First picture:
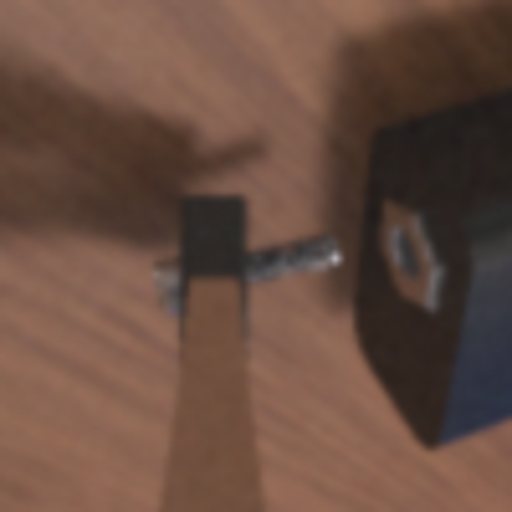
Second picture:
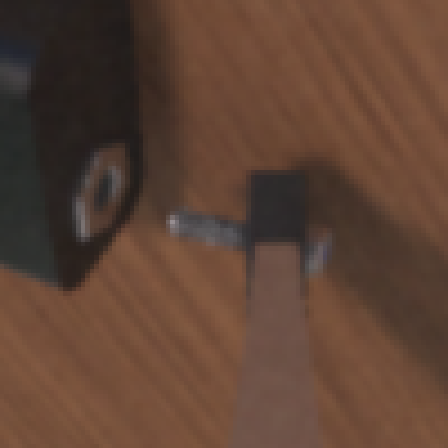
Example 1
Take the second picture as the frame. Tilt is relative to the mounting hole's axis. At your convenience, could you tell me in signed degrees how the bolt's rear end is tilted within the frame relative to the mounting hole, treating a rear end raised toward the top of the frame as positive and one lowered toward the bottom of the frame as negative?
+7°

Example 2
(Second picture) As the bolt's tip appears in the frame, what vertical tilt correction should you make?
Tip tilted up

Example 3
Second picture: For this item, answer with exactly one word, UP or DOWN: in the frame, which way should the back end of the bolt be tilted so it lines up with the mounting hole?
DOWN

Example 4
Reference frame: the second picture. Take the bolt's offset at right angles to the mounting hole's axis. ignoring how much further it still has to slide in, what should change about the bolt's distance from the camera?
make it closer

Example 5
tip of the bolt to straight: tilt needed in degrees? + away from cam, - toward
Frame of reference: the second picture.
+3°
